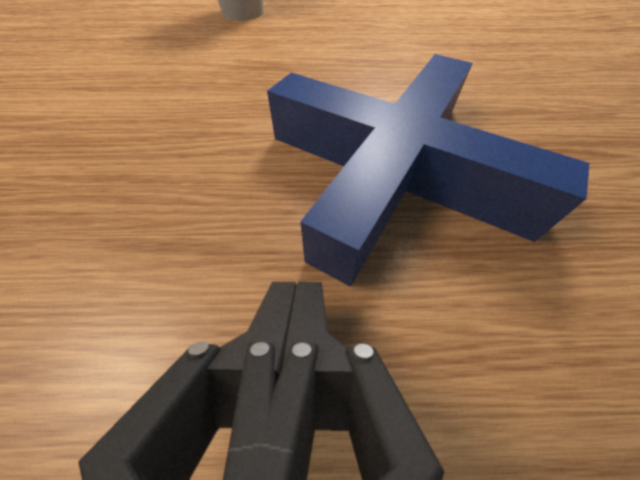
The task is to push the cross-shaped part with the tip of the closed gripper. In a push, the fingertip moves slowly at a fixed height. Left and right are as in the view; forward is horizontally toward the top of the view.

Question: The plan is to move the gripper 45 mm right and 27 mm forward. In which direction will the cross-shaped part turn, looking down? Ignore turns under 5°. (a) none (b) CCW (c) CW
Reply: b

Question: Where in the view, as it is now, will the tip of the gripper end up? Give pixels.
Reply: [399, 246]

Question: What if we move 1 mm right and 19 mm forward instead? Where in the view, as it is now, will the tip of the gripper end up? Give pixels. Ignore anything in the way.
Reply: [300, 262]

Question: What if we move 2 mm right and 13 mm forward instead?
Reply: [302, 274]

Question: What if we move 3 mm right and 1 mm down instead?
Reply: [304, 305]

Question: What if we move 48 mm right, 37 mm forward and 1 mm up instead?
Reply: [403, 227]
